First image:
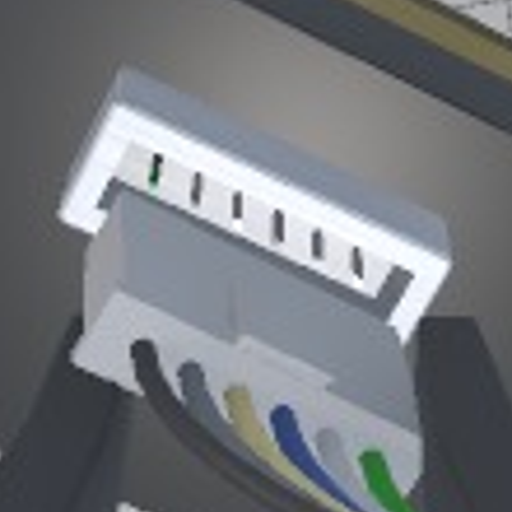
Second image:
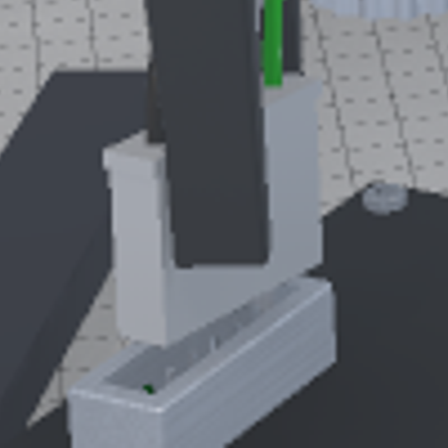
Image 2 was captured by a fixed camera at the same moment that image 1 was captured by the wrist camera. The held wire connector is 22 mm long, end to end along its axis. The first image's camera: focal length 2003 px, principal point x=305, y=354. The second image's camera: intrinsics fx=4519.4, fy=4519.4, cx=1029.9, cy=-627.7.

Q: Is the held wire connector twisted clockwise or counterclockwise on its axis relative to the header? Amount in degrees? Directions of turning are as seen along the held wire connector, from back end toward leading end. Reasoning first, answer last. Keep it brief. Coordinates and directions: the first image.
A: Across its leading end, its midline runs from x=103, y=219 to x=377, y=355
Matched to the header, that would run from x=99, y=227 to x=381, y=347
So it's rolled about 3° clockwise
Answer: 3° clockwise
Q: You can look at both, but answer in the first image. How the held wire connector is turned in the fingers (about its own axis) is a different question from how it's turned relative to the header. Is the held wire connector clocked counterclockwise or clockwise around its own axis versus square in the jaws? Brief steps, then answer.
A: Across its leading end, its midline runs from x=103, y=219 to x=377, y=355
Square in the fingers, that would run from x=85, y=292 to x=400, y=285
So it's rolled about 30° clockwise
Answer: clockwise
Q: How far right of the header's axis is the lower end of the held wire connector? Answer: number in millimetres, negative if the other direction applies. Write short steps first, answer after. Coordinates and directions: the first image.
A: Leading end at x=243, y=288, header at x=257, y=241
Gap along the axis ≈ 4.5 mm
Pushed straight in, it lands at x=244, y=268
Its miss has a component of 11.6 px left
Scale that way ≈ 10.99 px/mm
Offset = 11.6 / 10.99 = 1.1 mm
Answer: -1.1
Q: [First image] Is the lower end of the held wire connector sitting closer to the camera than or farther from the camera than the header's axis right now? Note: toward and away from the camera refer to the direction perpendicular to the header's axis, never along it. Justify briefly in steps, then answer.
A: The first image: leading end at x=243, y=288, header at x=257, y=241
The second image: leading end at x=222, y=300, header at x=202, y=333
Let g be the gap along the axis, d the offset away from the first image's camera, and s the offset to the right in the first image
s ≈ -1.1 mm
In the first image it looks 4.3 mm out along the axis: 0.4 g + 0.92 d + 0.01 s = 4.3
In the second image it looks 3.4 mm out along the axis: 0.9 g - 0.09 d + 0.43 s = 3.4
Solving: g = 4.6 mm, d = 2.7 mm
Answer: farther
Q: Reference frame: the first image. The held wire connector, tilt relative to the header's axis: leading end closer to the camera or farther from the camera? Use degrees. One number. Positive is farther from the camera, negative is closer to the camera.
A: 0
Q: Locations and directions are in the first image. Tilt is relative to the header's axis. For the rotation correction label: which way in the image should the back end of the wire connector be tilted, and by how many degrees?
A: Left, 4°
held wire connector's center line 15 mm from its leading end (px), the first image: x=254, y=365
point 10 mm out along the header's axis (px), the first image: x=255, y=287
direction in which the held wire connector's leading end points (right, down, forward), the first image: [-0.08, -0.45, 0.89]
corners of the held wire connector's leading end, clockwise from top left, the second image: x=118, y=339, x=276, y=253, x=323, y=263, x=166, y=349
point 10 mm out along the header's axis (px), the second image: x=197, y=252
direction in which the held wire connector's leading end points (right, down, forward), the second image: [0.01, 0.98, 0.18]
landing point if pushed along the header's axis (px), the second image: x=224, y=337
